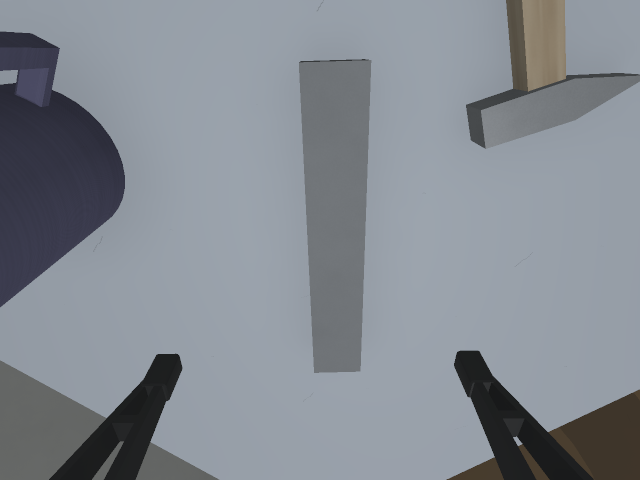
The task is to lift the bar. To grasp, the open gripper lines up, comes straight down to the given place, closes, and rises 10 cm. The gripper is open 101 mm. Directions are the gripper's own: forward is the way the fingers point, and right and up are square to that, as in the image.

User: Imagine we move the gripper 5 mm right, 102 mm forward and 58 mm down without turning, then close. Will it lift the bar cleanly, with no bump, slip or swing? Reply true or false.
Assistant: true

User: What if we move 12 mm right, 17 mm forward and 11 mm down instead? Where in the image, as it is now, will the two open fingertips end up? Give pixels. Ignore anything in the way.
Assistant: (228, 350) and (465, 347)

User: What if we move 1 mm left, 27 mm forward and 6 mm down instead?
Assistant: (202, 323) and (430, 321)
